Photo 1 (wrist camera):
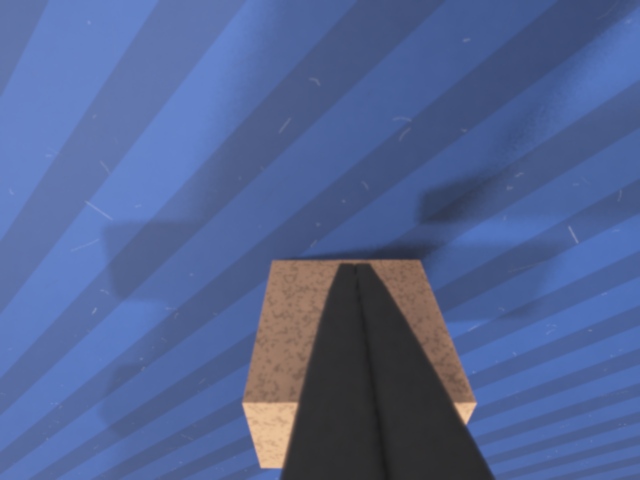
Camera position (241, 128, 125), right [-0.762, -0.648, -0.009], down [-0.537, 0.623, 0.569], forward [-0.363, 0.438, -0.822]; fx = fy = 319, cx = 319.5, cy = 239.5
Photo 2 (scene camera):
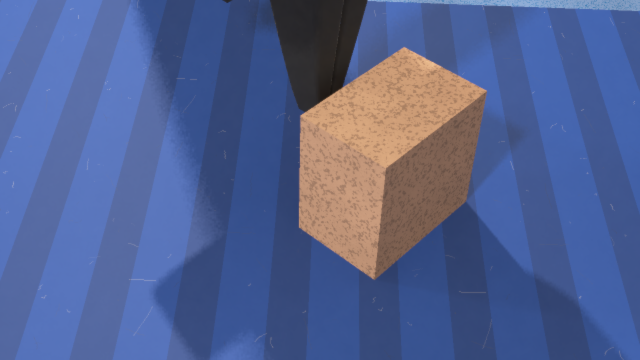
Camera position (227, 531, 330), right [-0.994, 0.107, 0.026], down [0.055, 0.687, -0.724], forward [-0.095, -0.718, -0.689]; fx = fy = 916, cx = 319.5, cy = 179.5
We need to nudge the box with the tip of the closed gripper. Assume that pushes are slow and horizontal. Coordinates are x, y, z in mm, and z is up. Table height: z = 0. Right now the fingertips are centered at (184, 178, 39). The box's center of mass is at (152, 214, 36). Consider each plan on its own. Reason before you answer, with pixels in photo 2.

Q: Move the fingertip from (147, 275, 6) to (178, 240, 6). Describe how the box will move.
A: Center of mass: (389, 161)
Path: (417, 299) to (340, 246)
Looking along the push, its line passes 36 mm left of the center of mass.
Pushing on the left turns it clockwise.
Answer: It slides, and turns clockwise by about 40° (seen from above).

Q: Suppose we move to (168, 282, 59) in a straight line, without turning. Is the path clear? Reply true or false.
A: Path of the gripper's tip: (316, 112) to (383, 234)
Height above the table: 39 mm to 59 mm
After 15 mm, a finger hits the box at (340, 89).
Answer: false

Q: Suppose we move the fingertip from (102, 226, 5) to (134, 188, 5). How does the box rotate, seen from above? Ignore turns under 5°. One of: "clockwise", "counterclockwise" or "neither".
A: Center of mass: (389, 161)
Path: (487, 218) to (410, 169)
Looking along the push, its line passes 31 mm right of the center of mass.
Pushing on the right turns it counterclockwise.
Answer: counterclockwise

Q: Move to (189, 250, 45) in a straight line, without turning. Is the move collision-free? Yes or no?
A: Path of the gripper's tip: (316, 112) to (320, 205)
Height above the table: 39 mm to 45 mm
After 18 mm, a finger hits the box at (332, 94).
Answer: No

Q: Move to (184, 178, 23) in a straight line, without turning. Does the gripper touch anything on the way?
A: Path of the gripper's tip: (316, 112) to (315, 136)
Height above the table: 39 mm to 23 mm
Nothing is in the way.
Answer: No

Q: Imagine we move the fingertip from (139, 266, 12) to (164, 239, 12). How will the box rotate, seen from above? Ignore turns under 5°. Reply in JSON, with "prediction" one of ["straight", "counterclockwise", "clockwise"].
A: Center of mass: (389, 161)
Path: (431, 276) to (370, 236)
Looking along the push, its line passes 25 mm left of the center of mass.
Pushing on the left turns it clockwise.
Answer: {"prediction": "clockwise"}
